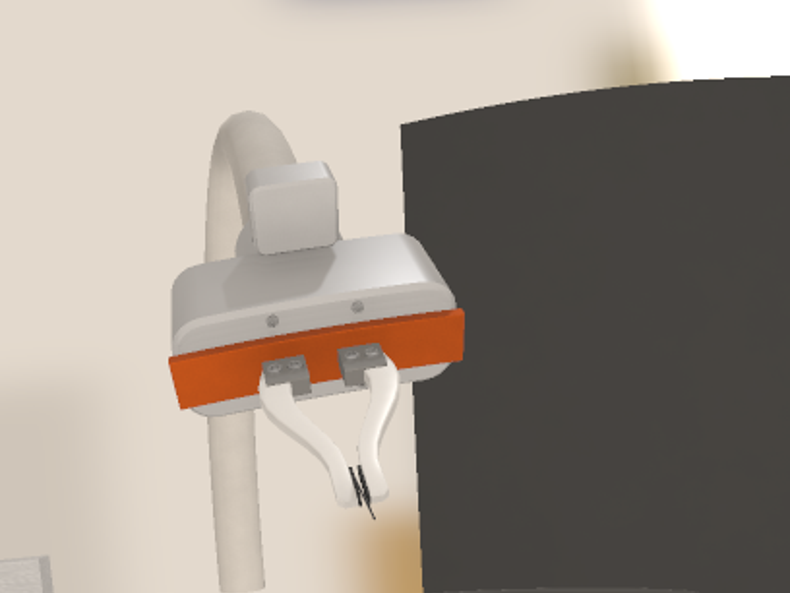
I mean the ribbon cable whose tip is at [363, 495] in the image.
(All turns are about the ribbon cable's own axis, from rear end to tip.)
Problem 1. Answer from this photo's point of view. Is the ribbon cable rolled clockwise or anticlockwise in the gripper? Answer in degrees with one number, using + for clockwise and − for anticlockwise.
-15
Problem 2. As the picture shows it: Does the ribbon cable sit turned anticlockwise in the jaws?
yes
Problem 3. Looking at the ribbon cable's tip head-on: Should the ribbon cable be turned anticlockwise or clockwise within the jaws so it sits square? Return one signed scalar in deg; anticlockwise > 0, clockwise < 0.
-15
